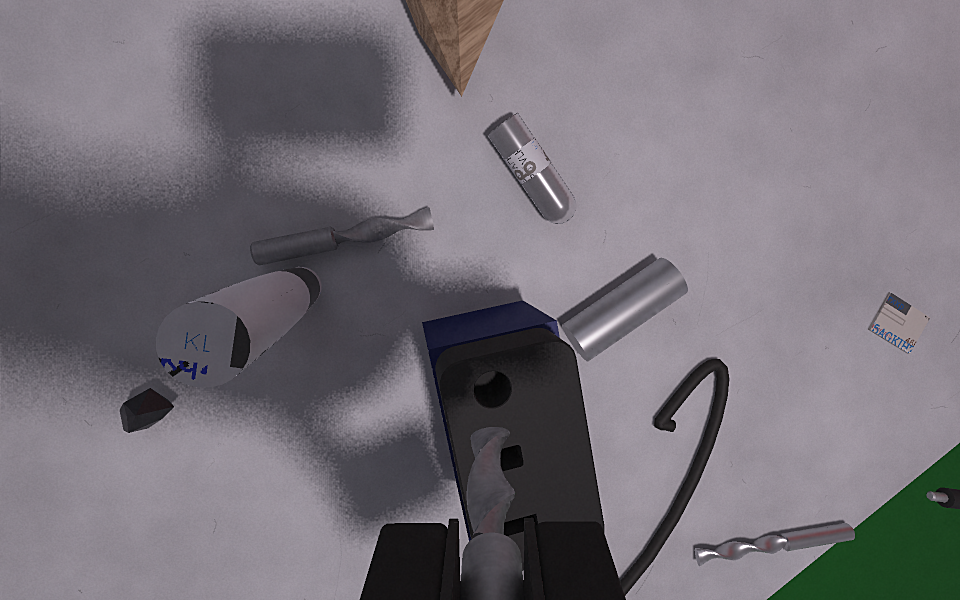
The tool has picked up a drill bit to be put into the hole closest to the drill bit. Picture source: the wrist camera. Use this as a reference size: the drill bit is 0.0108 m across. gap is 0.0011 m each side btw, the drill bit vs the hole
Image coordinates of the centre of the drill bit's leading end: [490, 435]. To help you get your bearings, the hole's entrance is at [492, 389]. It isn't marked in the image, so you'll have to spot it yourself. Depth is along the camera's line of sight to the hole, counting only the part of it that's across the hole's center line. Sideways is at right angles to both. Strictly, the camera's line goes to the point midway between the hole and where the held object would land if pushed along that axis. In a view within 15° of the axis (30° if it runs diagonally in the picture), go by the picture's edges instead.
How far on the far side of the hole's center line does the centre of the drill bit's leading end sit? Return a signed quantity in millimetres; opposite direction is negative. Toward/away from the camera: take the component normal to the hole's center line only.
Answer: -3.9
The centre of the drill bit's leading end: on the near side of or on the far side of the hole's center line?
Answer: near side
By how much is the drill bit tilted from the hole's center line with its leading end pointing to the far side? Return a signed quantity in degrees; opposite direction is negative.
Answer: -1
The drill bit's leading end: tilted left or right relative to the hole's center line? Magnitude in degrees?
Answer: right, 11 degrees
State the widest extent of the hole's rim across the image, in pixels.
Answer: 38 px
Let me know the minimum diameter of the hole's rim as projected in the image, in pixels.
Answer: 35 px
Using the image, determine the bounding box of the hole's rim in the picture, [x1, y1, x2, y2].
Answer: [474, 371, 511, 407]
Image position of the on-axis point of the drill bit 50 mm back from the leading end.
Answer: [491, 575]
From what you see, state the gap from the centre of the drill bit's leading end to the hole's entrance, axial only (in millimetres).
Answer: 40.4 mm
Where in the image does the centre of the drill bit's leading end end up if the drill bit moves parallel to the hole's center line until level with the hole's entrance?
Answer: [470, 389]
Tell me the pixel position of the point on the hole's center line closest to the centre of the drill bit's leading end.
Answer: [518, 435]
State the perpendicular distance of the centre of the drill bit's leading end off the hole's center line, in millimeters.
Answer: 7.9 mm
